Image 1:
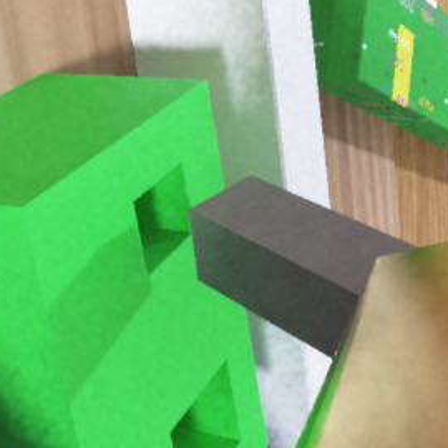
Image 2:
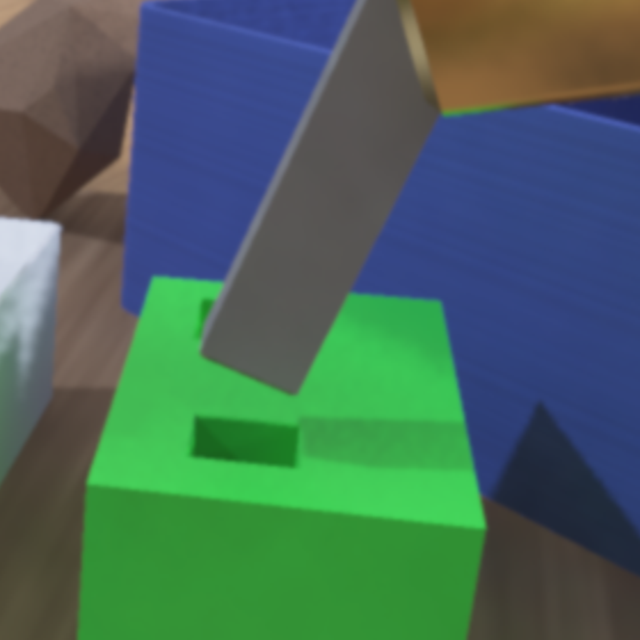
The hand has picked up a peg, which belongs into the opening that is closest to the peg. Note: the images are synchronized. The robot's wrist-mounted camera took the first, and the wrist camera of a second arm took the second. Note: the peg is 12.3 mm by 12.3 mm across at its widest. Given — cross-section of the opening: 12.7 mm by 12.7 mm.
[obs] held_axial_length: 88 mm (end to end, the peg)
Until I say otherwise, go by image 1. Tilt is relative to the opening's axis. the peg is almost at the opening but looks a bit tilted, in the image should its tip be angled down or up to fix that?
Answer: its tip should be angled down.
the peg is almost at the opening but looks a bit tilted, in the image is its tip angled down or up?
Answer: its tip is angled up.
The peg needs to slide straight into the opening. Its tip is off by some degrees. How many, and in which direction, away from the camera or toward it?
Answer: 14 degrees, away from the camera.
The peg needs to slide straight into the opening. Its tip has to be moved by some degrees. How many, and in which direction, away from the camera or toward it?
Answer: 14 degrees, toward the camera.
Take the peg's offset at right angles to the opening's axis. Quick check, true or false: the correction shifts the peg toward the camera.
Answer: True
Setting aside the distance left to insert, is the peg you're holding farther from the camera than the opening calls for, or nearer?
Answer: Farther
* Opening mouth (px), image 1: (165, 218)
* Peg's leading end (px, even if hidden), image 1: (222, 225)
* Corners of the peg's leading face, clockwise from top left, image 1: (189, 209), (245, 178), (251, 239), (197, 273)
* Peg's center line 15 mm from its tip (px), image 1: (290, 259)
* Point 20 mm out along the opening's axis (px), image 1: (277, 231)
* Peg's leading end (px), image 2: (247, 362)
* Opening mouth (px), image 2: (245, 440)
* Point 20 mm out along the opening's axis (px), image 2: (261, 284)
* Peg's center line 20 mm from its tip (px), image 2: (321, 210)
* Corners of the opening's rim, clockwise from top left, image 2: (196, 414), (299, 424), (298, 468), (188, 456)
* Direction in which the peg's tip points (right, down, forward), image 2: [-0.35, 0.86, 0.38]
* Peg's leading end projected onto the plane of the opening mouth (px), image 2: (239, 437)
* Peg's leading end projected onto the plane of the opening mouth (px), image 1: (168, 218)
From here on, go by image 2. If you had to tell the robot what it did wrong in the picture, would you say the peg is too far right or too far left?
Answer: I'd say it's too far left.
